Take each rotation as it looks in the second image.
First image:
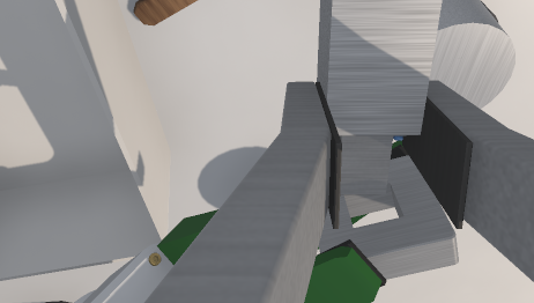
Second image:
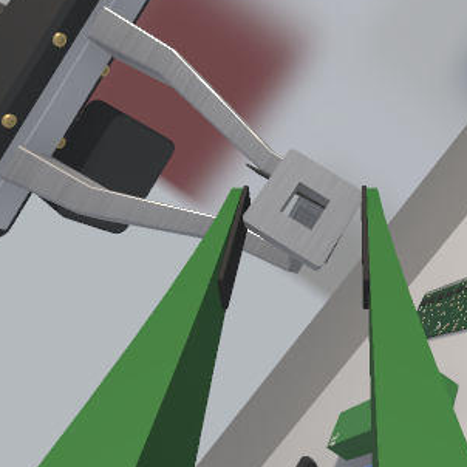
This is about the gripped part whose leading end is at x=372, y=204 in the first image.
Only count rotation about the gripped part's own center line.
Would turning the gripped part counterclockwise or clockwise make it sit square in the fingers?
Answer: Counterclockwise

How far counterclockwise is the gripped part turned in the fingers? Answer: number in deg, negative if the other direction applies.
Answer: -30.3

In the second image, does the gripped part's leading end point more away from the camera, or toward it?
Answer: Away

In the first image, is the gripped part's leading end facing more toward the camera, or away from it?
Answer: Toward
